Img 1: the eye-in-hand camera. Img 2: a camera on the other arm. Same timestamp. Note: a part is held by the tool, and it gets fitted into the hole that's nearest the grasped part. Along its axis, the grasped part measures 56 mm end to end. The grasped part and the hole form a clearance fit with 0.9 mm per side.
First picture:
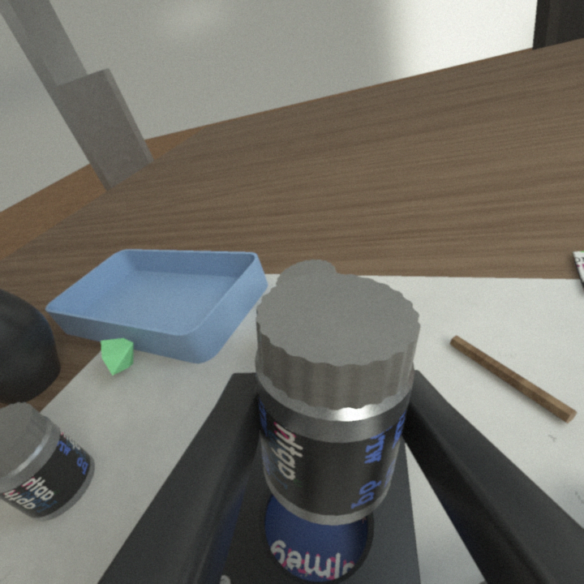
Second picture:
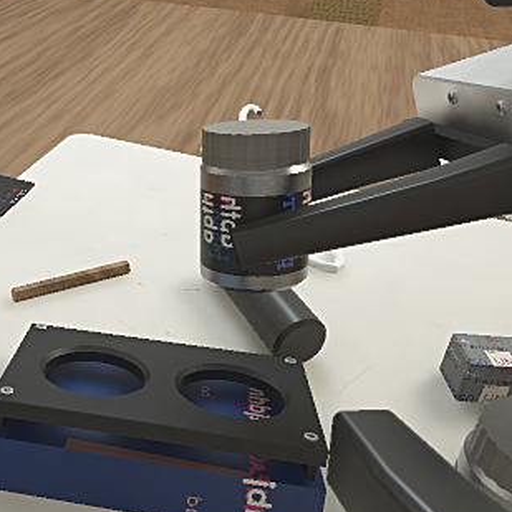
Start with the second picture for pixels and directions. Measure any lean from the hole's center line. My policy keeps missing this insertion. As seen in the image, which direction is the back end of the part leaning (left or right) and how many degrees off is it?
Left, 7 degrees

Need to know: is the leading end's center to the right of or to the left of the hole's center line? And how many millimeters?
Right, 1 mm

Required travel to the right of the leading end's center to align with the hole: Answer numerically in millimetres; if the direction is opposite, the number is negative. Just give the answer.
-1

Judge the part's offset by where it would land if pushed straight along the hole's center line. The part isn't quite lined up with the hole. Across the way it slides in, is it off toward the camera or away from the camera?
away
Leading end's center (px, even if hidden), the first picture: (326, 461)
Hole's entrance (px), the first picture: (316, 515)
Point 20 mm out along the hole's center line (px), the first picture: (317, 493)
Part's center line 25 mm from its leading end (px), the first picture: (330, 405)
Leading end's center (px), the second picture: (253, 276)
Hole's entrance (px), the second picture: (231, 388)
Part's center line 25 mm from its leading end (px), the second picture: (254, 212)
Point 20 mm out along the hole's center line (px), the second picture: (239, 342)
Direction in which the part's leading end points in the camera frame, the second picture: [0.06, 0.95, 0.29]
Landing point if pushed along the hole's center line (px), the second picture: (235, 387)
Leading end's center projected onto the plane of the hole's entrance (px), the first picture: (321, 520)

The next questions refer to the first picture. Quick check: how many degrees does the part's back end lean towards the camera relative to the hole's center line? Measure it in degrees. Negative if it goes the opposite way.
-8

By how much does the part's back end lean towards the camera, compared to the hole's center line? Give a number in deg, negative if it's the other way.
-8
